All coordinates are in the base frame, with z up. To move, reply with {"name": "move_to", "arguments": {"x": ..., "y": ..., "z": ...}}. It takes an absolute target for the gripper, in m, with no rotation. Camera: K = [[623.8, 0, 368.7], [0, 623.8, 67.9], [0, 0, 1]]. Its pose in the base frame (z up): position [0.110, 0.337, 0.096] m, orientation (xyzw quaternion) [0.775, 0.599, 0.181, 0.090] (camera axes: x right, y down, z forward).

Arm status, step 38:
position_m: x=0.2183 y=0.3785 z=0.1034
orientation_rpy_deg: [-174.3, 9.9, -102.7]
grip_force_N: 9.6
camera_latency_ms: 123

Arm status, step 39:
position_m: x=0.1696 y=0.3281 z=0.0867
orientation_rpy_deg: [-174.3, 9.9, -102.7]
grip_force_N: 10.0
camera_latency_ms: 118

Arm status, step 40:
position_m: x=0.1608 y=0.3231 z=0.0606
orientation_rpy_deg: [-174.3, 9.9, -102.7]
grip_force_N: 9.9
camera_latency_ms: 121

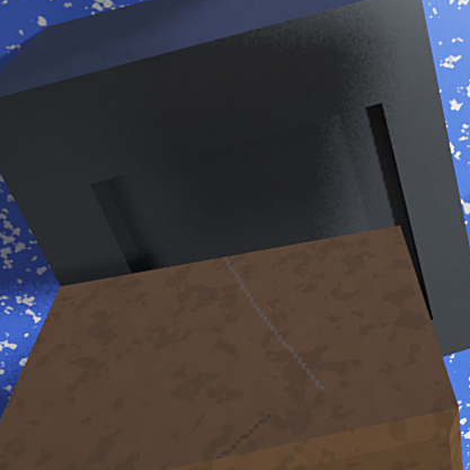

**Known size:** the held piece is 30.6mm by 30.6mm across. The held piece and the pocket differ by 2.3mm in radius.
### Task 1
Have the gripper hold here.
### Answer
{"name": "move_to", "arguments": {"x": 0.1608, "y": 0.3231, "z": 0.0606}}

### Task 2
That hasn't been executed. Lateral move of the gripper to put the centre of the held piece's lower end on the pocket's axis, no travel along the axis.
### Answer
{"name": "move_to", "arguments": {"x": 0.1618, "y": 0.3252, "z": 0.0606}}
